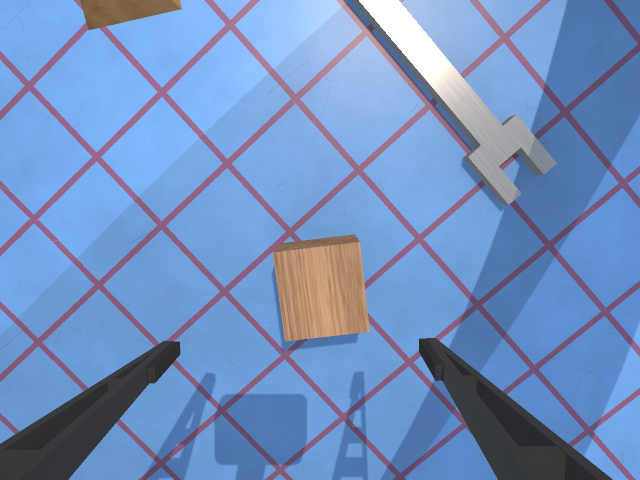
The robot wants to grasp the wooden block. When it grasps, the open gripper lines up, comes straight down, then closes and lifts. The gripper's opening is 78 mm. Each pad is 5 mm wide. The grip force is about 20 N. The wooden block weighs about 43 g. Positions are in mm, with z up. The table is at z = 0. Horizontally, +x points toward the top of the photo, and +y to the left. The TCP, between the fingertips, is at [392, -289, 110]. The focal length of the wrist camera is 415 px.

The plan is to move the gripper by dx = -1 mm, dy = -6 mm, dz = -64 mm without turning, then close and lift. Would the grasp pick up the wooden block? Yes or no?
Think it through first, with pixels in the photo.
Open fingertips: [238, 299] and [400, 297]
Their height above the table: 45 mm
Way in: clear.
Between the pads: nothing. They close 10 mm short of it.
Answer: No
